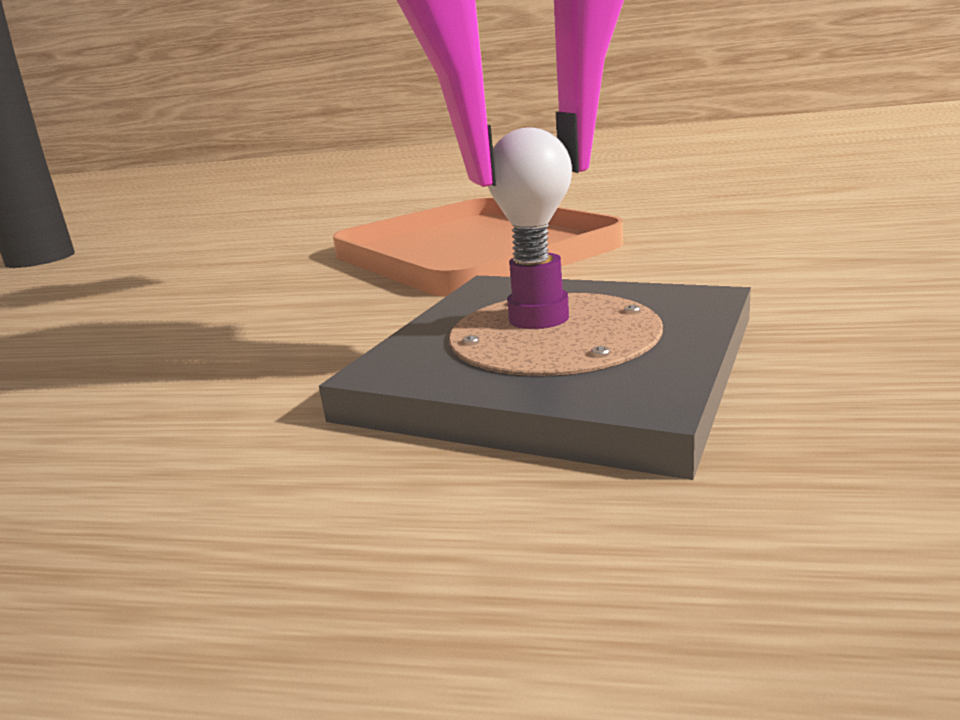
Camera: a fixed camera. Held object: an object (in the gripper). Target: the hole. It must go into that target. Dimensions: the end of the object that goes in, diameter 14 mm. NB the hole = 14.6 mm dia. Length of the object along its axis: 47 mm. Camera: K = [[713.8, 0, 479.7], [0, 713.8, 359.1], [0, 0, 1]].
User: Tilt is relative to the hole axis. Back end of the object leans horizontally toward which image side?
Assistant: Right

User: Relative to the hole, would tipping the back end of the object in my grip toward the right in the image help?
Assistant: No

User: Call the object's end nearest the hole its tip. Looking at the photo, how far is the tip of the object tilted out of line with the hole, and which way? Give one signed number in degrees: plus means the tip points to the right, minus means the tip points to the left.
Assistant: -3°

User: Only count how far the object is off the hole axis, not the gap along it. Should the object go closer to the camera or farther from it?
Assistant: Farther

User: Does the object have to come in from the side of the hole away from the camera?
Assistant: No

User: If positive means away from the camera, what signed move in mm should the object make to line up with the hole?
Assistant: +4.7 mm

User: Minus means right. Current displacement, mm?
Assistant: 1.6 mm

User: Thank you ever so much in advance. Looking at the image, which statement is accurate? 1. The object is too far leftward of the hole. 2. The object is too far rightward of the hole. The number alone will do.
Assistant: 1
